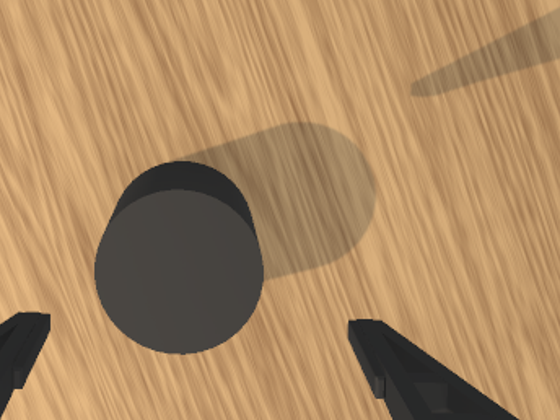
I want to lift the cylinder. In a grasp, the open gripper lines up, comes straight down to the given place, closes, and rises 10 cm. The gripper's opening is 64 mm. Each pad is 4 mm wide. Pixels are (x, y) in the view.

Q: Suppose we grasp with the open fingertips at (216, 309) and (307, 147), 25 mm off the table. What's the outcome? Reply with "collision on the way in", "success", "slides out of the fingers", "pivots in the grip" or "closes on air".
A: collision on the way in
